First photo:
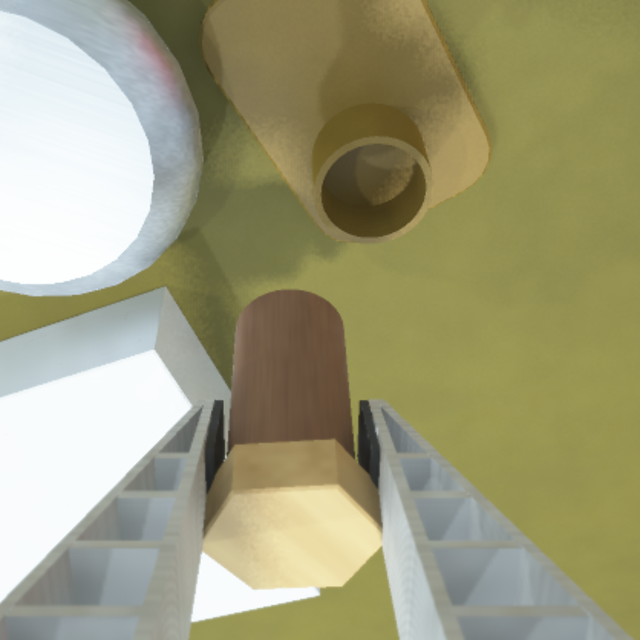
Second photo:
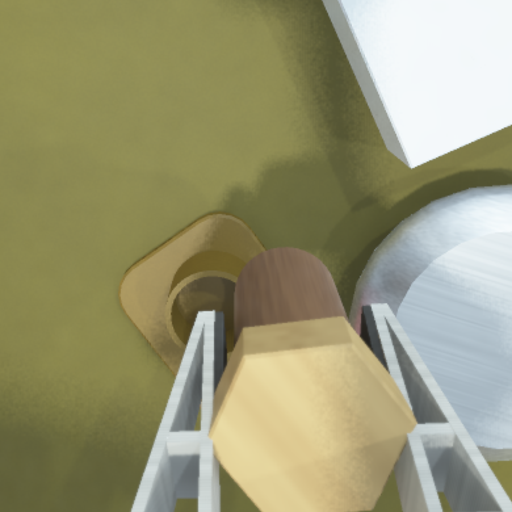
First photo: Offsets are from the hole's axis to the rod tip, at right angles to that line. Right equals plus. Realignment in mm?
21.9 mm
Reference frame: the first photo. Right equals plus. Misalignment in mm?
-21.9 mm
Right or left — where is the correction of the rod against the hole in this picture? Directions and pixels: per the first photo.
Right
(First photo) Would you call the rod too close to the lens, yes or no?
No
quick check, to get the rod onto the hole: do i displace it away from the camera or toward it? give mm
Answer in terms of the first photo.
toward the camera, 16.0 mm
